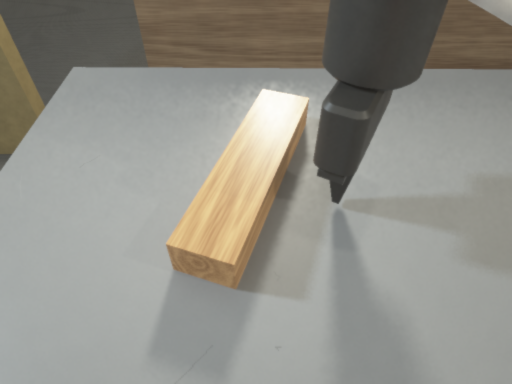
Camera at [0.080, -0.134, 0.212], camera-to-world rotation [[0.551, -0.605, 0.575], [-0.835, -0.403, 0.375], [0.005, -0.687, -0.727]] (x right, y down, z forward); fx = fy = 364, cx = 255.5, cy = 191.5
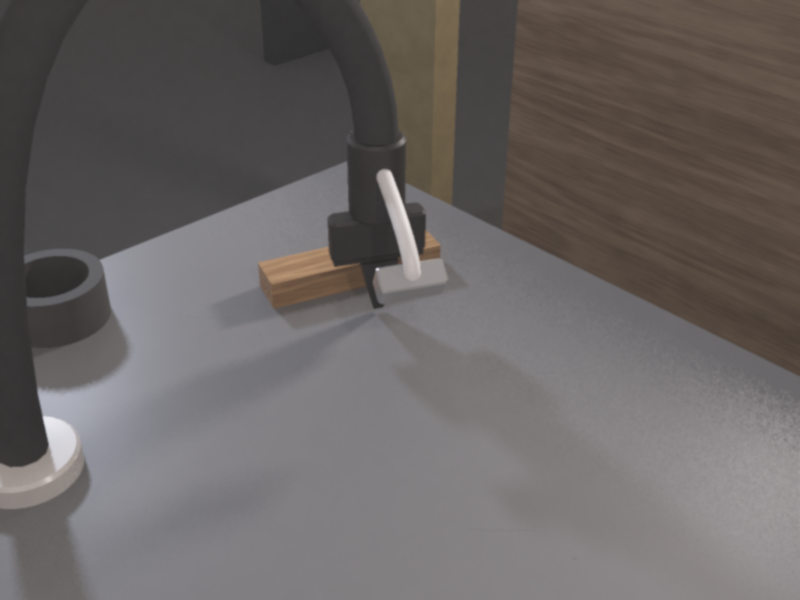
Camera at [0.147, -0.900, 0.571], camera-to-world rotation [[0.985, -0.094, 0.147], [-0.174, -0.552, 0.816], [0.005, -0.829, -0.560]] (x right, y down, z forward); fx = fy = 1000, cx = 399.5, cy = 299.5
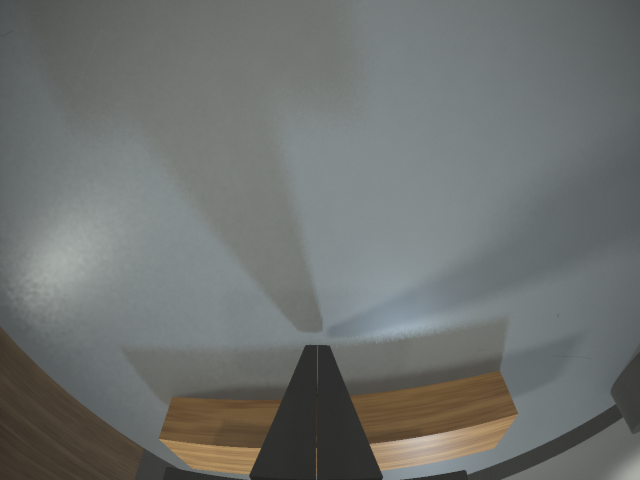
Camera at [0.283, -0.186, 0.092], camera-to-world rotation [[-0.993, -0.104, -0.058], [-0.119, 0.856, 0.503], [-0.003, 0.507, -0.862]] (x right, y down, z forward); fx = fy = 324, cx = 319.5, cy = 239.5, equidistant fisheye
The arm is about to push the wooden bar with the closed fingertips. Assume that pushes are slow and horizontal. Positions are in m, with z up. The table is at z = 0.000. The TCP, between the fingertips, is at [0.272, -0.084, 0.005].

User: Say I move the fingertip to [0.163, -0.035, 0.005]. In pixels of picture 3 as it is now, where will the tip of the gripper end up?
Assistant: [489, 402]

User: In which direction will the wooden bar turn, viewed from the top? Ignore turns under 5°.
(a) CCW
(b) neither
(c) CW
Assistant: c
